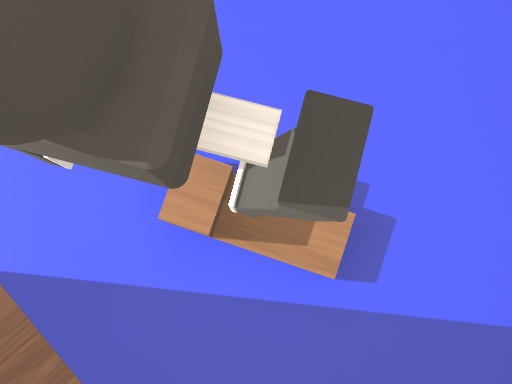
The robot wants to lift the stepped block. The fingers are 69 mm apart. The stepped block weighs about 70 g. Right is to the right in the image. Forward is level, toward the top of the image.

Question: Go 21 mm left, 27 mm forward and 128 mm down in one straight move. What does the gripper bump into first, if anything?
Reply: The stepped block
